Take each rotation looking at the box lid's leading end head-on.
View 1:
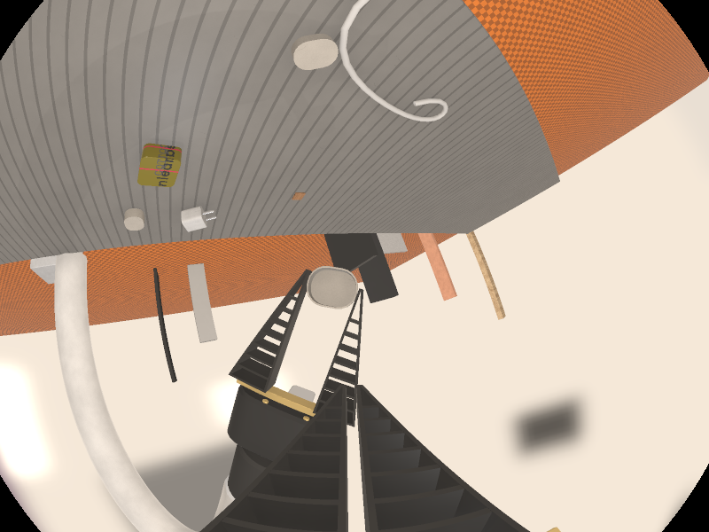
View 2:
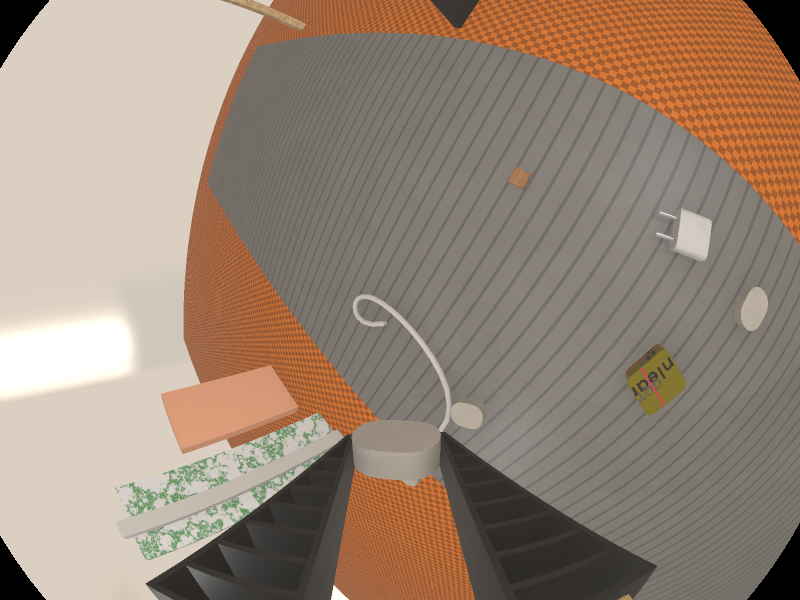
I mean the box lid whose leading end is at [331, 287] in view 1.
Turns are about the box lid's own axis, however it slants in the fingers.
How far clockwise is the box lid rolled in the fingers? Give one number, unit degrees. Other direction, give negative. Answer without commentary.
-11

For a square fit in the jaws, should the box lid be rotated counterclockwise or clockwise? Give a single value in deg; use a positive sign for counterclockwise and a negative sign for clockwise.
-11
